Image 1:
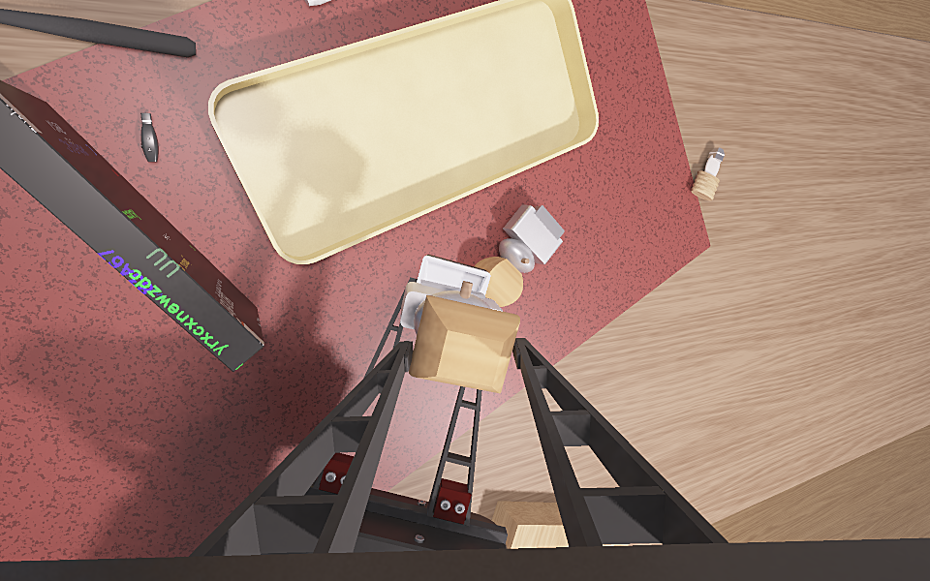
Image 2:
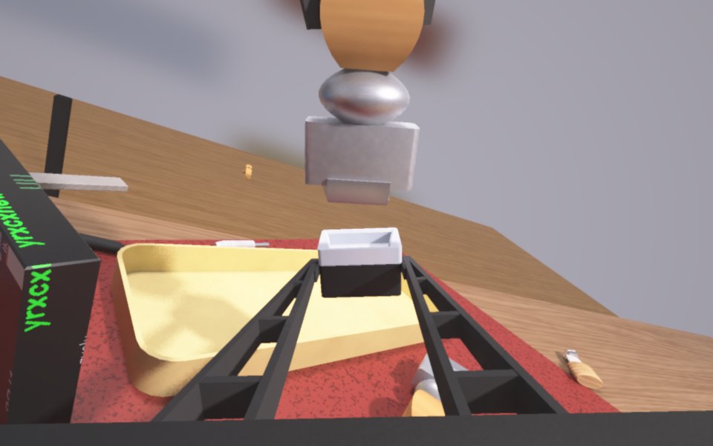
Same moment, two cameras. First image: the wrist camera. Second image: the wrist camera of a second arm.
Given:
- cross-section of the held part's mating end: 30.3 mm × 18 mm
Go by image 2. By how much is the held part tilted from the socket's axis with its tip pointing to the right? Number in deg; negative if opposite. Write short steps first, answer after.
Tip at [356, 196]
50 mm back along its center line: [366, 67]
If it were straight, that would be at [351, 67]
The difference has a component of 14.4 px to the right
At about 2.71 px/mm, that's 14.4 / 2.71 = 5.3 mm
Its tail end leans asin(5.3 / 50) = 6° that way, so its tip points to the left
Answer: -6
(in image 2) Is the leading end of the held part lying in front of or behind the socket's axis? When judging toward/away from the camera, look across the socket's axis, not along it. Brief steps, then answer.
Tip at [356, 196], socket at [359, 238]
Gap along the axis ≈ 21.5 mm
Pushed straight in, it lands at [358, 244]
Its miss has a component of 5.8 px toward the viewer
Scale that way ≈ 0.87 px/mm
Offset = 5.8 / 0.87 = 6.7 mm
Answer: In front
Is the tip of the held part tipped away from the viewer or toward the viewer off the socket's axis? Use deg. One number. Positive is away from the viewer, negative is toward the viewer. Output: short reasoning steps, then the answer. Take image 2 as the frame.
If it were straight, the held part would be seen about 74° from end-on
It's seen about 71° from end-on
Its tail end leans 74 - 71 = 3° toward the viewer, so its tip points away from the viewer
Answer: 3
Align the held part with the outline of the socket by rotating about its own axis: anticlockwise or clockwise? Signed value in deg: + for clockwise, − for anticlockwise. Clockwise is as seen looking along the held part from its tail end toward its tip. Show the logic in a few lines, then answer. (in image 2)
Across its tip, its midline runs from [323, 194] to [390, 198]
Matched to the socket, that would run from [323, 194] to [390, 199]
So it's rolled about 2° anticlockwise
Answer: 2
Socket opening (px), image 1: [451, 286]
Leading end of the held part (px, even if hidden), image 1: [447, 303]
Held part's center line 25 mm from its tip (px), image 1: [452, 316]
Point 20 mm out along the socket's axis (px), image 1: [452, 290]
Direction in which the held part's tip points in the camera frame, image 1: [-0.12, -0.18, 0.98]
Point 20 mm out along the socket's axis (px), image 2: [357, 195]
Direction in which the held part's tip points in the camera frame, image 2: [-0.07, 0.92, 0.39]
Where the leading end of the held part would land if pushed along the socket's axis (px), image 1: [447, 298]
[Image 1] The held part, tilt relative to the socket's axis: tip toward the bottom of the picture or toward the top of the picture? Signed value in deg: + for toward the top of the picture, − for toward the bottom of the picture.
4
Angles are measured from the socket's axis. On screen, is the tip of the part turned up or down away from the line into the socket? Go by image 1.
up
